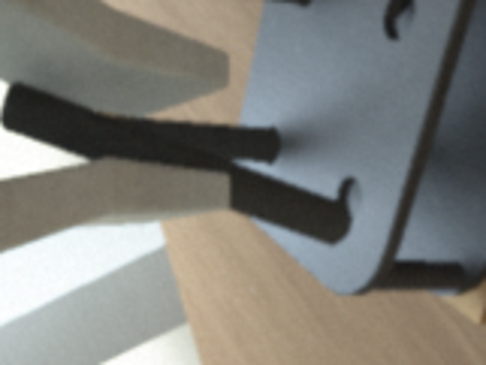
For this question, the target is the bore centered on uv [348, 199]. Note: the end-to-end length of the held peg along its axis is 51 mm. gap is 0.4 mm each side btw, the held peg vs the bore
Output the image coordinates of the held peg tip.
x=343, y=226
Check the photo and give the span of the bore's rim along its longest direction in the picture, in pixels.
46 px
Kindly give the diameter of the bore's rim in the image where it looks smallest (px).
26 px
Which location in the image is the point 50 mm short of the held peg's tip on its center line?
x=8, y=105
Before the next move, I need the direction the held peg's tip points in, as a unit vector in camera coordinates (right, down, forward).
[0.90, 0.26, 0.34]
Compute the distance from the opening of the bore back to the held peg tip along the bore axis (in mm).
6.5 mm
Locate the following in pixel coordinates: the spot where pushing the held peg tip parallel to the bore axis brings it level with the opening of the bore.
x=381, y=227
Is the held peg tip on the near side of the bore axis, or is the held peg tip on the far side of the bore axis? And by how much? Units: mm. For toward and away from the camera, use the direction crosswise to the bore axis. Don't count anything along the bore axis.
near side, 9.0 mm
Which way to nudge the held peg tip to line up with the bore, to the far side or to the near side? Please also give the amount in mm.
far side, 9.0 mm
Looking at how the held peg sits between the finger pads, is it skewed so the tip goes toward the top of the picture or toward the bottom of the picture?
down
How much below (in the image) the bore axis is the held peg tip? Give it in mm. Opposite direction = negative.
4.1
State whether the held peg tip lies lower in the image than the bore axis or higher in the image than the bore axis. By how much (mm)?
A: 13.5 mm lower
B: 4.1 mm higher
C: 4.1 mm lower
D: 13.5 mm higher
C
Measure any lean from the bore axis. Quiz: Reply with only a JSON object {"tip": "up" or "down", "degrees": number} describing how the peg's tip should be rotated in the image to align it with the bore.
{"tip": "up", "degrees": 16}
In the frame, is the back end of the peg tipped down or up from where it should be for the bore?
up
